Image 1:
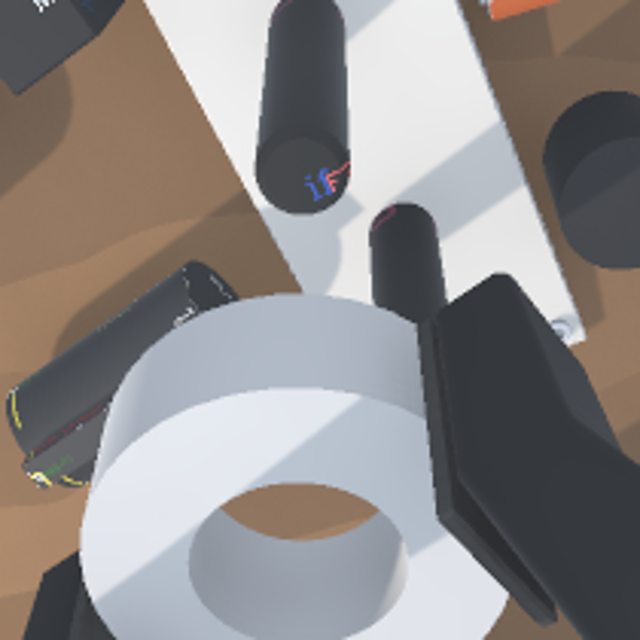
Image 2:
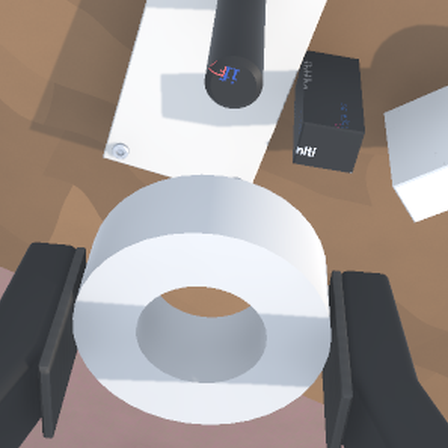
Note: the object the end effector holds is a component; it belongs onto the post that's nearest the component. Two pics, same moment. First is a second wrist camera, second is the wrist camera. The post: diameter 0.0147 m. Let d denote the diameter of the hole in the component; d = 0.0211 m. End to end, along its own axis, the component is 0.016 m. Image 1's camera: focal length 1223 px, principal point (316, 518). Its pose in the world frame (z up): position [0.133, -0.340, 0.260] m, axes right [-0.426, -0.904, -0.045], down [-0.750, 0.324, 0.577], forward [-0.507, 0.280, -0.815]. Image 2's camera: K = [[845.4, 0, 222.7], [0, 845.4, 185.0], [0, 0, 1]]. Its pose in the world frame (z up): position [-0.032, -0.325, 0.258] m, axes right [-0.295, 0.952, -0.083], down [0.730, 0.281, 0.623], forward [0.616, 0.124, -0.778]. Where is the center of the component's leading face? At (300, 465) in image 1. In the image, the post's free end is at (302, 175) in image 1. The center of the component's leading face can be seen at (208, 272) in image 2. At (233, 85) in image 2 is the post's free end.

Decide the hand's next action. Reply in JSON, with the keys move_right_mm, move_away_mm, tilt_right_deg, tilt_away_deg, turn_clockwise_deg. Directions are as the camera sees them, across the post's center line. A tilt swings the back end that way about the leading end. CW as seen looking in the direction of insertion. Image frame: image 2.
{"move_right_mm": 1.2, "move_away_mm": -0.1, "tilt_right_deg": 0, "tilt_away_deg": 0, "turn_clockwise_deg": 0}
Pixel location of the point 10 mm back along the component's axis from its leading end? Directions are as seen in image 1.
(299, 526)
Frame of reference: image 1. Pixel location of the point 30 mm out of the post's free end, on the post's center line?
(298, 272)
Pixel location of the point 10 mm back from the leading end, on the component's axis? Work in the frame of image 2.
(204, 310)
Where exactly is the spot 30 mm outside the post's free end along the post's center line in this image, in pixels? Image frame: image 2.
(227, 147)
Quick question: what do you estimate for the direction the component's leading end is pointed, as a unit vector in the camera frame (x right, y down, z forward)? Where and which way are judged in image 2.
[0.06, -0.55, 0.83]
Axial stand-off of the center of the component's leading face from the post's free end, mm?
73.0 mm
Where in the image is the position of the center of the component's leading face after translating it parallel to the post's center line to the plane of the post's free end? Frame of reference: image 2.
(228, 85)
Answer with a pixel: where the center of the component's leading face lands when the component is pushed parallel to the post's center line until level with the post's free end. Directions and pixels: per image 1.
(308, 170)
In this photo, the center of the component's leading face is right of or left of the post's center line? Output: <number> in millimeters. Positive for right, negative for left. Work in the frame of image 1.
0.9
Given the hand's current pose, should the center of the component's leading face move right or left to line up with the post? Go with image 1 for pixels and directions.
Left
